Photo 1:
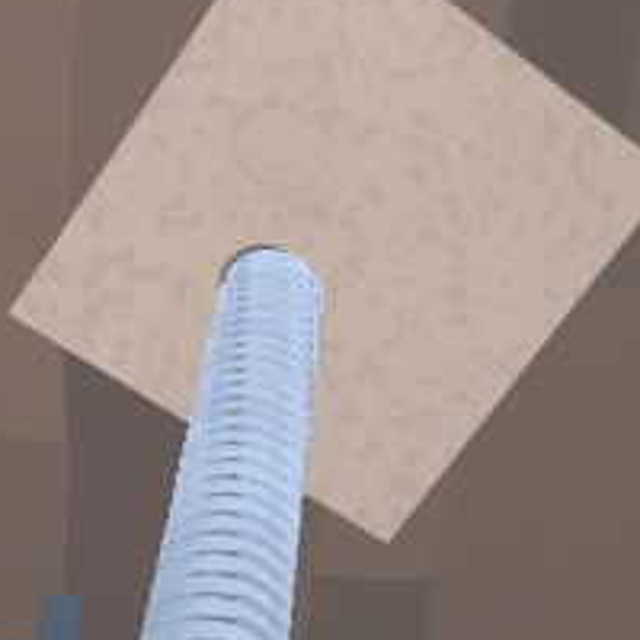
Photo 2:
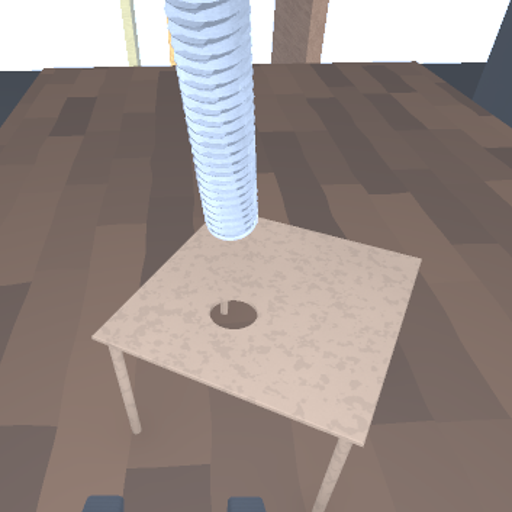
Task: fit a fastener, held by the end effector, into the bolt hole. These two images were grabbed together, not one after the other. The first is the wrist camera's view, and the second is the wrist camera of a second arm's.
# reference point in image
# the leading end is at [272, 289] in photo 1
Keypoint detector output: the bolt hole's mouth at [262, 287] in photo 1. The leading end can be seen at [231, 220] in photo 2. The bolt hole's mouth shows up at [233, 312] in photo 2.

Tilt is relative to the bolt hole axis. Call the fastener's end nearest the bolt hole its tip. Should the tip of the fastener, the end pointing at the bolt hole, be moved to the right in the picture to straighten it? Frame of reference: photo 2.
No

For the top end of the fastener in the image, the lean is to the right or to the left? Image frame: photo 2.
left
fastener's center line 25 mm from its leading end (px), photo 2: [225, 169]
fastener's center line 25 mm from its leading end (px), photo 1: [259, 369]
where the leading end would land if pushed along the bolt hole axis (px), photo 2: [230, 297]
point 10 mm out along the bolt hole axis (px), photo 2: [234, 294]
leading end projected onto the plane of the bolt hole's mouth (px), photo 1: [263, 244]

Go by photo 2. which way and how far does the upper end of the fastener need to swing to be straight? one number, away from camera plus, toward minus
+19°

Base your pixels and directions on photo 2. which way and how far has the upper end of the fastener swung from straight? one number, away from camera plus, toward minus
-19°
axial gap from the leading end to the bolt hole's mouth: 37 mm

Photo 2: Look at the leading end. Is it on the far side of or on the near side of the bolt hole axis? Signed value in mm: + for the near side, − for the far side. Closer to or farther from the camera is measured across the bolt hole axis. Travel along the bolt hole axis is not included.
-10

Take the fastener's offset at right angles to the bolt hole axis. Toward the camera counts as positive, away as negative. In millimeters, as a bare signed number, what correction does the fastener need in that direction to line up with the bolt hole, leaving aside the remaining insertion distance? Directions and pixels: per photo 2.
10
